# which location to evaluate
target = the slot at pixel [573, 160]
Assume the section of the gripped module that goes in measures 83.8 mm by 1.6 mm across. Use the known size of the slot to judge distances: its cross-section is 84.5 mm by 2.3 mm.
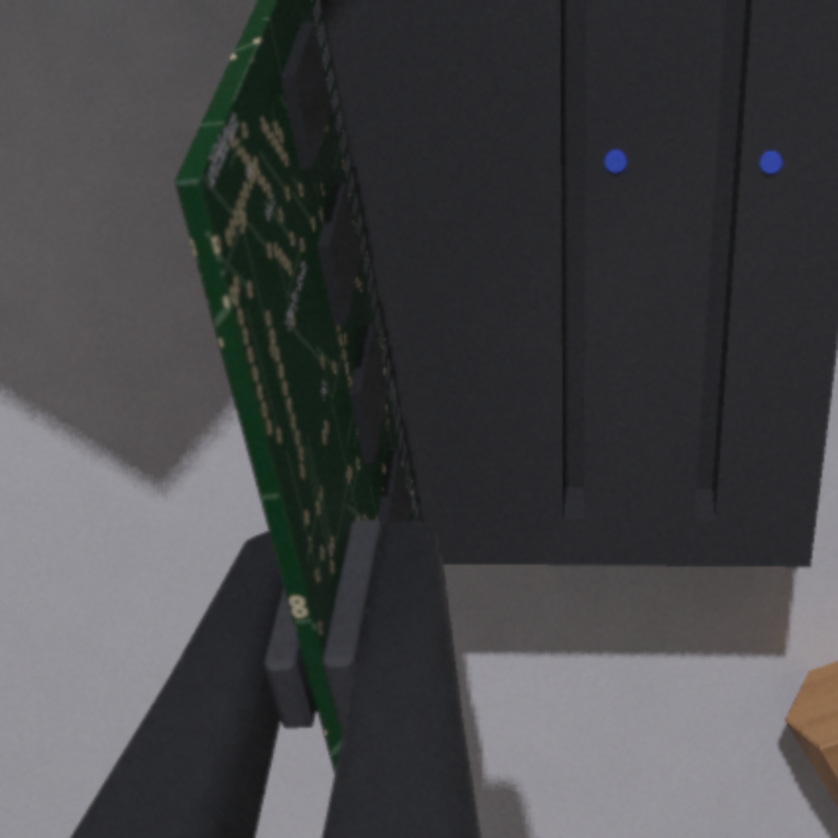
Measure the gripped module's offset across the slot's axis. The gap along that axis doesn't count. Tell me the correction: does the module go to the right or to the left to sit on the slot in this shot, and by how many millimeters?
To the right, 16 millimeters
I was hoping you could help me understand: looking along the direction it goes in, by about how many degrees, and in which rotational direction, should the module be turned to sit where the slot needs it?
5° clockwise
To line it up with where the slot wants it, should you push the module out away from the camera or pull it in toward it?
Pull in
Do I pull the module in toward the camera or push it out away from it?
Pull it in toward the camera, 24 mm.
